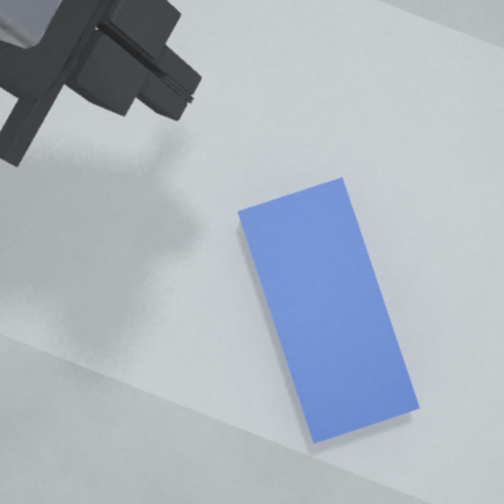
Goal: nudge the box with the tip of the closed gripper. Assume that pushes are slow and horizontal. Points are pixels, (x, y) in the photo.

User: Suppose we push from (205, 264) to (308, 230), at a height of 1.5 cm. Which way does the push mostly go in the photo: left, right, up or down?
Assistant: right

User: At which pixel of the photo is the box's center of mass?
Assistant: (326, 309)

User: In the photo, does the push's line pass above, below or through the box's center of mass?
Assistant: Above it

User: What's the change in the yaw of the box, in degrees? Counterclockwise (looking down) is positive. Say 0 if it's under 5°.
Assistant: -28
